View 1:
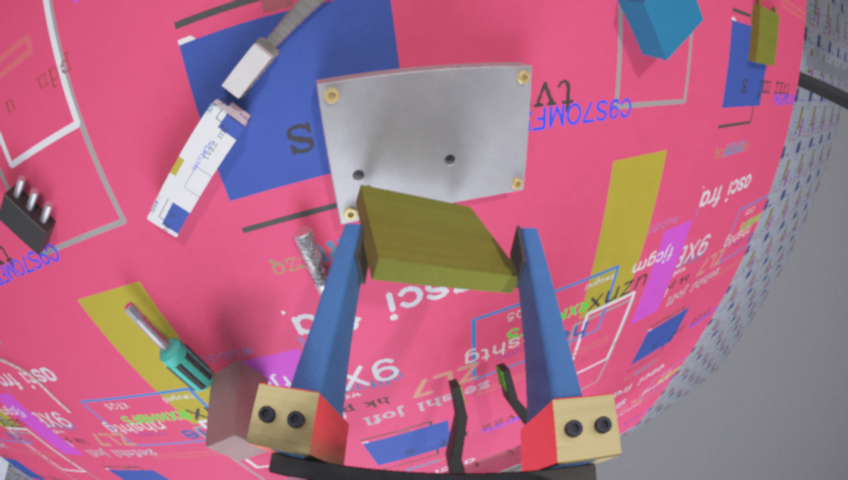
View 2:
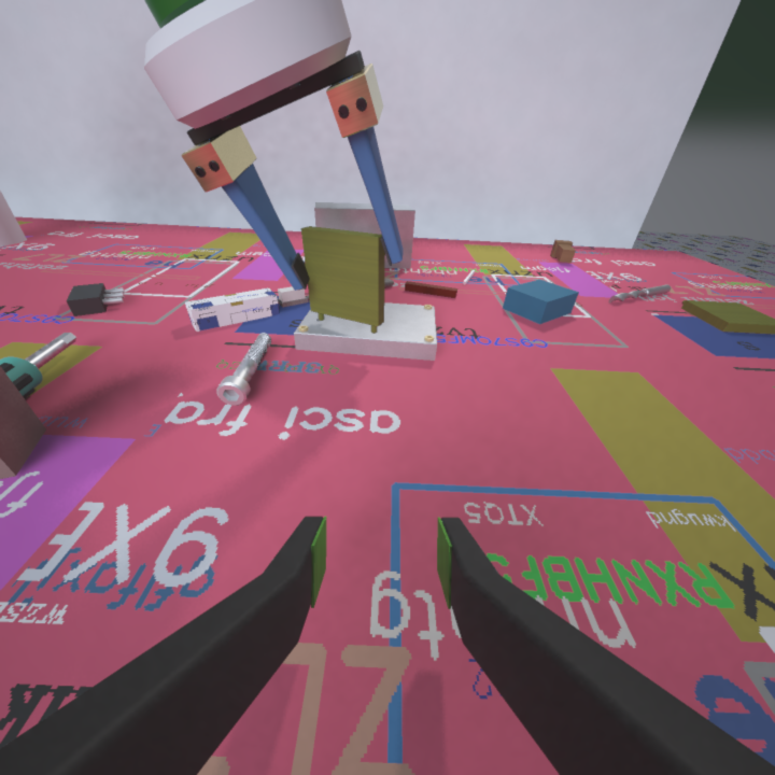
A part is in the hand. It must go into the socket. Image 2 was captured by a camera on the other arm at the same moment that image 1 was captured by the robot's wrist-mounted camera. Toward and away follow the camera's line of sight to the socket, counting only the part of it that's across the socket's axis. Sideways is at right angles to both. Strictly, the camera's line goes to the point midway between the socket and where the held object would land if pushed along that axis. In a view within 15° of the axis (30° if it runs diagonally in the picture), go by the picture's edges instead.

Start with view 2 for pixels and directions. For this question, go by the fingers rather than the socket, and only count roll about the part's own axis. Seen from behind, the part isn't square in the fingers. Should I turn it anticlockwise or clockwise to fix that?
anticlockwise

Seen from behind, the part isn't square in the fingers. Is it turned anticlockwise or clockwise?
clockwise

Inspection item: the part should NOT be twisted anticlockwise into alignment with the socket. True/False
False

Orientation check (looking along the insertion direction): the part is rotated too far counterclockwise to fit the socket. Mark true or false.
False

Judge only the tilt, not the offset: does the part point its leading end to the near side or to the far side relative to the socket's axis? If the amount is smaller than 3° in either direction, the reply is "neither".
neither

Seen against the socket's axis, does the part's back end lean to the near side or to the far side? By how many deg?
1° to the far side

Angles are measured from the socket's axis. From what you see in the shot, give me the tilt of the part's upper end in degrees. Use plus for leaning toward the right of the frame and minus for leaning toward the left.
-2°

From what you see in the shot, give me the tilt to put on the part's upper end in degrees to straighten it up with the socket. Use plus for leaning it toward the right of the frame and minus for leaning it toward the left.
2°

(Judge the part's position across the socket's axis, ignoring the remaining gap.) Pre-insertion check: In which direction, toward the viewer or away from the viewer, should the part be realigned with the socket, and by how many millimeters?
Away from the viewer, 14.7 mm

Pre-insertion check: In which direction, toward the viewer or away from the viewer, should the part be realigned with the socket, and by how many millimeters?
Away from the viewer, 14.7 mm

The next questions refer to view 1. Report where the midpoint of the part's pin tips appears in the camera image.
(412,197)

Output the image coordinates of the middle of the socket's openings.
(405,167)

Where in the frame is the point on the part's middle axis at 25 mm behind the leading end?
(425,224)

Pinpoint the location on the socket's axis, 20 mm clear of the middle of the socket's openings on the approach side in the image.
(416,185)

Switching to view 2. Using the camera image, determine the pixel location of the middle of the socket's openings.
(348,321)

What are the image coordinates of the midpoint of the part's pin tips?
(346,326)

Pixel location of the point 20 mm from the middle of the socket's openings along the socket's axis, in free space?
(348,295)

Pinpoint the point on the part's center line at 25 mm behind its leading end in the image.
(345,290)

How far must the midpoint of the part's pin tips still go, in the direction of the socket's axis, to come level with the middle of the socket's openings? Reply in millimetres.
3.6 mm

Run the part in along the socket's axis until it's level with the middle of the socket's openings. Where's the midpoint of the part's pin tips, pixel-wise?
(347,330)

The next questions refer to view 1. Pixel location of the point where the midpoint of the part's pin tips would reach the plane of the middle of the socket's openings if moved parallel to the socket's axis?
(410,194)
